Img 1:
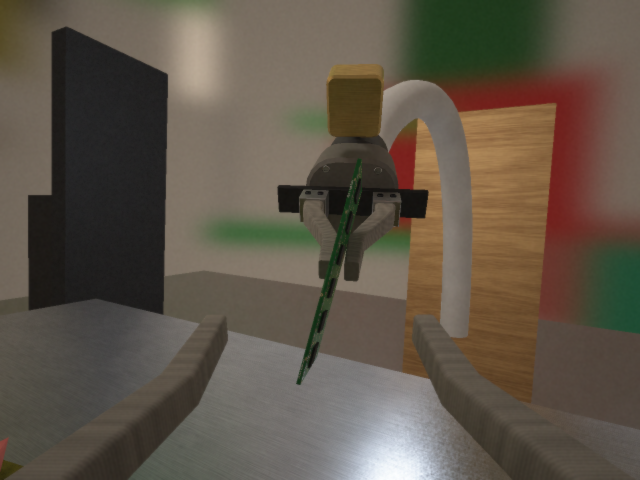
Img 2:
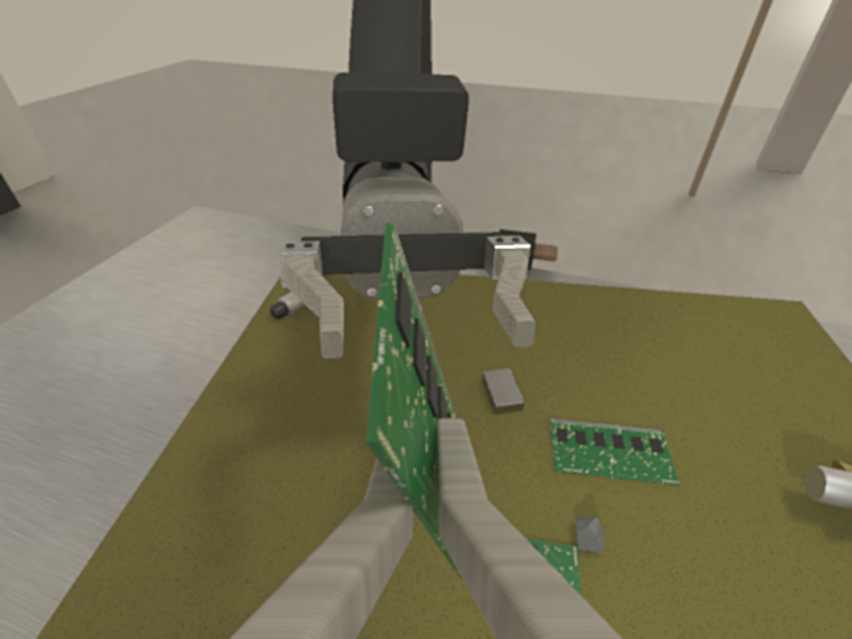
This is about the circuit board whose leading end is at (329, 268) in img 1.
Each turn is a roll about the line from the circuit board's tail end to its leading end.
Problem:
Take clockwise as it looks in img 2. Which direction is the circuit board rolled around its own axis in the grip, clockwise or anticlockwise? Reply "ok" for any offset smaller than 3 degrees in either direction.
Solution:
anticlockwise

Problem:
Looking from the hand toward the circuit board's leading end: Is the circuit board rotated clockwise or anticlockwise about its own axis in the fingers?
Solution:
anticlockwise

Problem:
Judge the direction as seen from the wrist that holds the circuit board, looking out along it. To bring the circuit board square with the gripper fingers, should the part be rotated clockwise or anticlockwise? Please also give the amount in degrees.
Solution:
12 degrees clockwise

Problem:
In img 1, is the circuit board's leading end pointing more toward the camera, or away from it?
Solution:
toward

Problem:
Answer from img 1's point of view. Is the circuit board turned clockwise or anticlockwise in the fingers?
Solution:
clockwise
